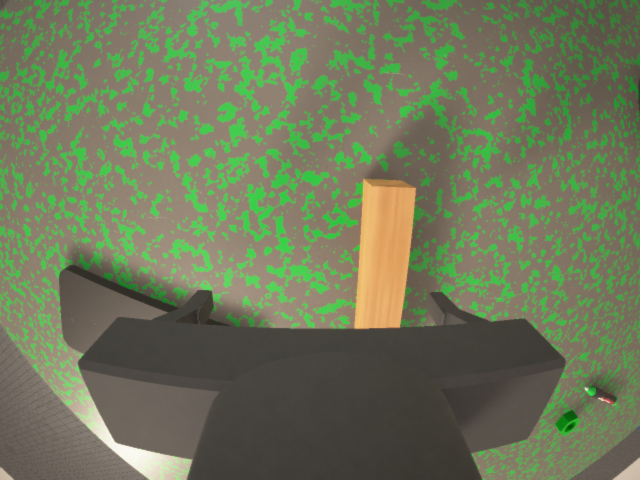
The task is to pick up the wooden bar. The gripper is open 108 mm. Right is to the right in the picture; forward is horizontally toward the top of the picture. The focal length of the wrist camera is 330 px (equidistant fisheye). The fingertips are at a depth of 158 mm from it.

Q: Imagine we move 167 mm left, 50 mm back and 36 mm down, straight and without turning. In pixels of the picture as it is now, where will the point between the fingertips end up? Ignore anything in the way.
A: (99, 329)

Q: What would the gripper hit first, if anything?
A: The phone
